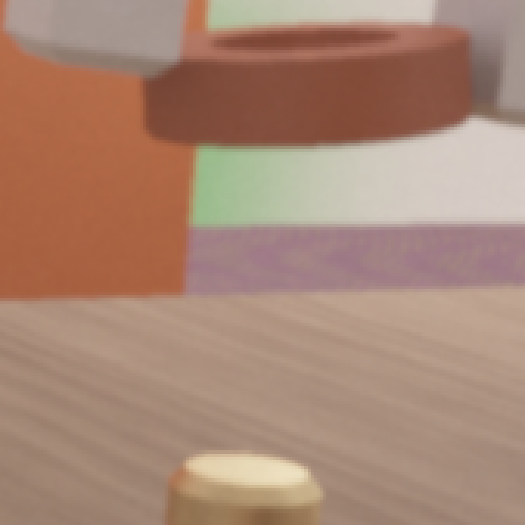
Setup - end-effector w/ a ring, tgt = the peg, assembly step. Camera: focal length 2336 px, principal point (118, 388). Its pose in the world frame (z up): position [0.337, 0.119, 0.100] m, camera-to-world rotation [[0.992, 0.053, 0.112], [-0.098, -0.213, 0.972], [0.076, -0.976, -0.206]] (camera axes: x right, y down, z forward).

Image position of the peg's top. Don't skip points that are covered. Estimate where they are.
(246, 469)
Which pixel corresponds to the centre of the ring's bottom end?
(306, 123)
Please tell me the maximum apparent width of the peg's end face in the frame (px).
121 px
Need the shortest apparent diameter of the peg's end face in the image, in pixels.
28 px
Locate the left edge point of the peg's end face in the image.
(186, 463)
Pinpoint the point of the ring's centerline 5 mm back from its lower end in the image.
(305, 72)
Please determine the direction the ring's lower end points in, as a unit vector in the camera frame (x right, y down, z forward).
[0.05, 0.97, 0.25]
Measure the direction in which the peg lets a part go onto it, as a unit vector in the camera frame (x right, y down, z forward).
[-0.08, 0.98, 0.21]
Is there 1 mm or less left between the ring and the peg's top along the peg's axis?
No
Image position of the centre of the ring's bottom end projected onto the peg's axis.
(277, 124)
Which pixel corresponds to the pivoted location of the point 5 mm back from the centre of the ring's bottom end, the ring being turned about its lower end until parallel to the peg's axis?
(311, 72)
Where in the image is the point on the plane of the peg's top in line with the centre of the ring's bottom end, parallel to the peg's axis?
(275, 465)
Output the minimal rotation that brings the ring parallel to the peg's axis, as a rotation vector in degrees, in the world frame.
[-2, 8, 0]
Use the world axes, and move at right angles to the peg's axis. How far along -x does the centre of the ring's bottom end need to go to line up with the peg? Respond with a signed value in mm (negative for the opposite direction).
3.2
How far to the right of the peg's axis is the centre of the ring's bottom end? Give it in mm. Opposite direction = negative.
2.8
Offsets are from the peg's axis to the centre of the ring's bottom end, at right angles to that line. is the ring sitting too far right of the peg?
yes
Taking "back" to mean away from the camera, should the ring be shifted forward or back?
forward
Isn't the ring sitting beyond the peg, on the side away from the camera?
Yes
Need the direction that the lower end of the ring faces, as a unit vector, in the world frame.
[0.13, 0.03, -0.99]
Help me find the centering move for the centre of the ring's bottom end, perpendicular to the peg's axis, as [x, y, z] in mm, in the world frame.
[-3.2, -2.3, 0.0]
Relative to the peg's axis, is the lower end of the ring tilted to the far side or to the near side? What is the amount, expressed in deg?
Far side, 3.2°
